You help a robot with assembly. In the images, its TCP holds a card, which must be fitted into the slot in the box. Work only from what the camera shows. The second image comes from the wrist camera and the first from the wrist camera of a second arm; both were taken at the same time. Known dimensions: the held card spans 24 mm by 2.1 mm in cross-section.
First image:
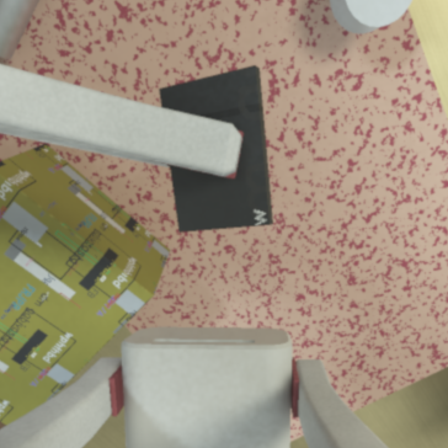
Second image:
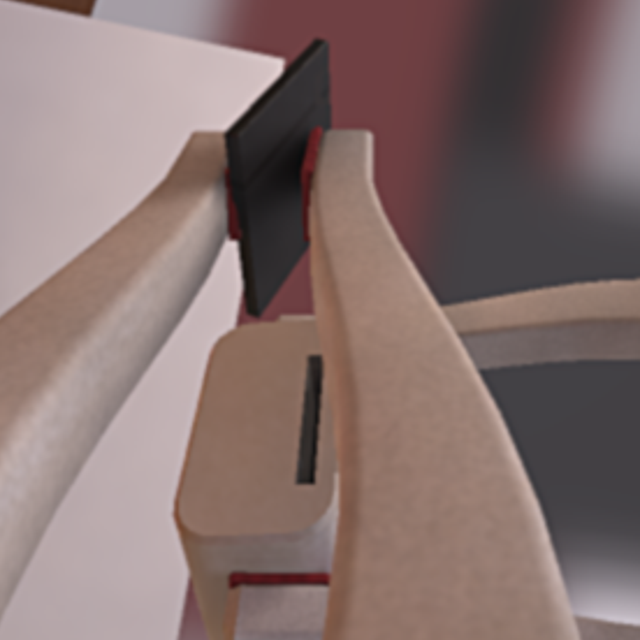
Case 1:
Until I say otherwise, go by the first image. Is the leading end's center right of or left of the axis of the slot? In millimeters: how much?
5 mm right
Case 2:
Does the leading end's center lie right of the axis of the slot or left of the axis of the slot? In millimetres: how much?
5 mm right
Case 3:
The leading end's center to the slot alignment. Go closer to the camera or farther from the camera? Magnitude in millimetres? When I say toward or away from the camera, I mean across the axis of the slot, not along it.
1 mm farther
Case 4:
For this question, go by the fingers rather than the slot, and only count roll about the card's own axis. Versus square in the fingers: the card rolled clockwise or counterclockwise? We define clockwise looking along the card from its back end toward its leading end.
Clockwise
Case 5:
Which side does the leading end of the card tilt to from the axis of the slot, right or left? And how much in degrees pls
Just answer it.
6° right
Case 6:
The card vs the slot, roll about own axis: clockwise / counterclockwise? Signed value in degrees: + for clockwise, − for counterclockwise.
24
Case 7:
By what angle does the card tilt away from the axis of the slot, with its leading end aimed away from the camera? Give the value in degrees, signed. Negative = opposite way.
4
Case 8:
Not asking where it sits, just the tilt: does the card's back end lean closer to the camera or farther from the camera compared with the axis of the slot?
Closer
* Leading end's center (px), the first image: (224, 228)
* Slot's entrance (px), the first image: (204, 340)
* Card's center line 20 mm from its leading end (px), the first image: (213, 137)
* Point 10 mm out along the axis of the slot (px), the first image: (203, 300)
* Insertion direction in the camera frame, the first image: [-0.01, 0.98, 0.17]
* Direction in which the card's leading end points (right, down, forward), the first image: [0.10, 0.96, 0.25]
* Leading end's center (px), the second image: (293, 259)
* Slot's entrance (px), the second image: (311, 414)
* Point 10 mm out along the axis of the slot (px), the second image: (303, 368)
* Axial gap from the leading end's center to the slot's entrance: 27 mm
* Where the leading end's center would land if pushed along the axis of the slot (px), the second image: (314, 388)
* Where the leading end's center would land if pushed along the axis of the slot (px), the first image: (224, 341)
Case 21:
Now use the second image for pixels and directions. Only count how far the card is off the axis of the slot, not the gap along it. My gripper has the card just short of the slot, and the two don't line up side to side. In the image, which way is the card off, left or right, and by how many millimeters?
Right, 1 mm
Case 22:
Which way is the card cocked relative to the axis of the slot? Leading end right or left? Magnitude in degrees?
3° left
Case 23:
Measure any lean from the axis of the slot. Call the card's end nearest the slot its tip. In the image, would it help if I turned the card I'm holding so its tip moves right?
Yes
